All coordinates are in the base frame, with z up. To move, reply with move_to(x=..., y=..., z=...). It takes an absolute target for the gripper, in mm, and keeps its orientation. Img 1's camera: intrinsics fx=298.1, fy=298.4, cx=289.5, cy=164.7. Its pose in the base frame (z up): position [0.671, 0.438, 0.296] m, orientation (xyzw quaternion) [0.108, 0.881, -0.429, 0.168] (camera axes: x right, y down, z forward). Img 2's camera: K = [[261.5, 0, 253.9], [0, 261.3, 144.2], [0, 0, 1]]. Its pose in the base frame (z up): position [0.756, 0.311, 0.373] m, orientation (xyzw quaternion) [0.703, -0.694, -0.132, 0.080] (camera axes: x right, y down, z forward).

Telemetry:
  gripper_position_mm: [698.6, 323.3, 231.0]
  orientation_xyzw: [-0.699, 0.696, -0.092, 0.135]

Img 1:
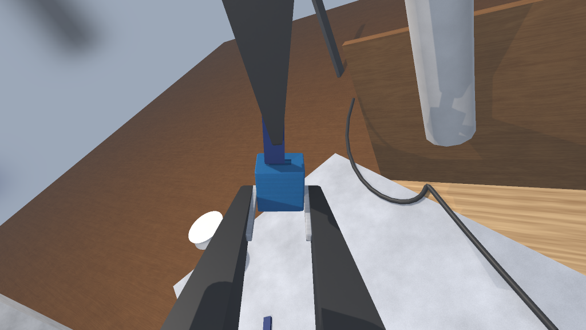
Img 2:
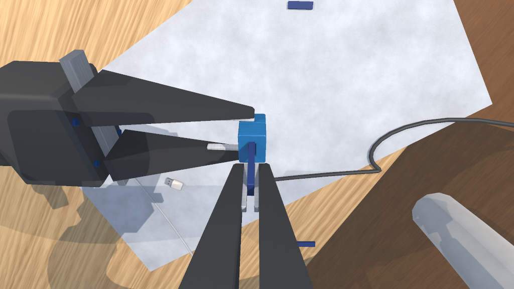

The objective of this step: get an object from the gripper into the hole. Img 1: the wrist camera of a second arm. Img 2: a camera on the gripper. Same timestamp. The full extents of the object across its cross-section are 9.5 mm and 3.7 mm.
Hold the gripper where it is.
move_to(x=698.6, y=323.3, z=231.0)
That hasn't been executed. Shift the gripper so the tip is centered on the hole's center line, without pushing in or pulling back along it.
move_to(x=696.3, y=323.3, z=230.0)
